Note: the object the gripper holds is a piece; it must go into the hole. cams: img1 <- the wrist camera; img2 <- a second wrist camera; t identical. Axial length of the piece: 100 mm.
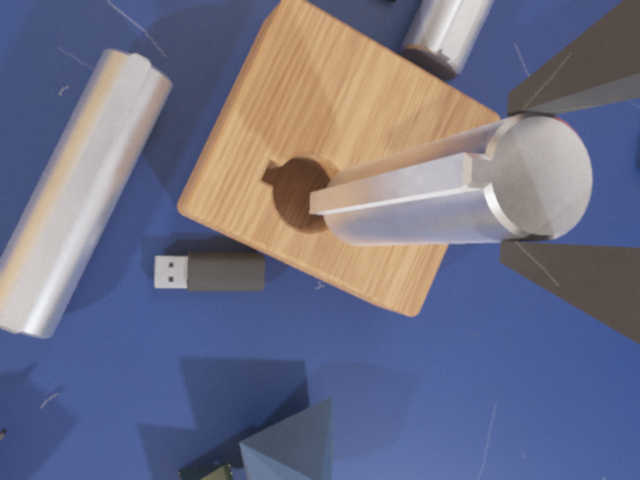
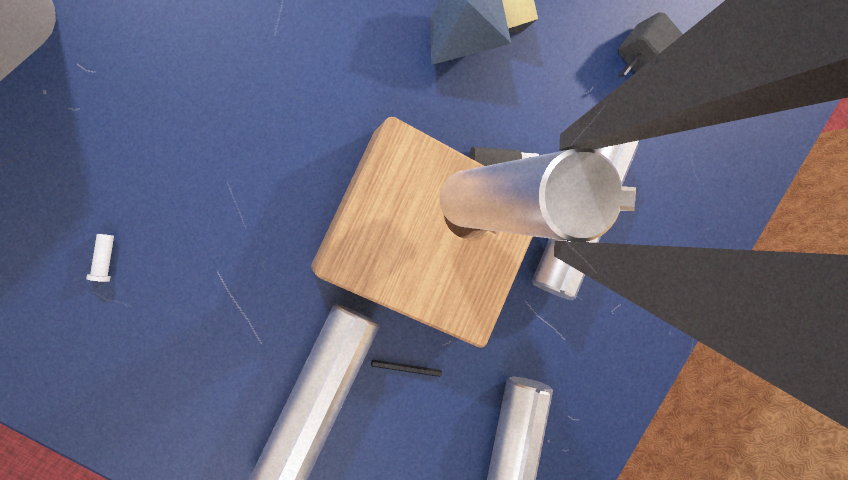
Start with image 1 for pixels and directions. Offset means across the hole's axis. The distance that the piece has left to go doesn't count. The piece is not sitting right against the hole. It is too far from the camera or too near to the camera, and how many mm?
Too far from the camera, by 10 mm.
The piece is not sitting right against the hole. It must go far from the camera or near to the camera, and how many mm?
Near to the camera, by 10 mm.
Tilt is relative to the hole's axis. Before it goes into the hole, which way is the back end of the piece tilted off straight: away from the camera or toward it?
The back end is tilted 2° away from the camera.
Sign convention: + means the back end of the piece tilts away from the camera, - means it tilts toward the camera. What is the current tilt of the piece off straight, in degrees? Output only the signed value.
+2
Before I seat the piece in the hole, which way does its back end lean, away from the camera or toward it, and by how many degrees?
Away from the camera, by 2 degrees.
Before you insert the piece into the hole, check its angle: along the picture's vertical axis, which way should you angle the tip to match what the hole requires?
Up
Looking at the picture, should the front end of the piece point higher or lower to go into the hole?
higher
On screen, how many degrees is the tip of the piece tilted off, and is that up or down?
3°, down
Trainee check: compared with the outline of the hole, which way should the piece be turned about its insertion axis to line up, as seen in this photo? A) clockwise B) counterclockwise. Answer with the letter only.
A
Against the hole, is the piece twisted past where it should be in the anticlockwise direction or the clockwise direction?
anticlockwise
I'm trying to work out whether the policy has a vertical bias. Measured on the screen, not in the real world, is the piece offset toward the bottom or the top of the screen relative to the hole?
Bottom
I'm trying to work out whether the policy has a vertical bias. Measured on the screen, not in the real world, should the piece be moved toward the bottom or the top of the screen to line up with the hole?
Top
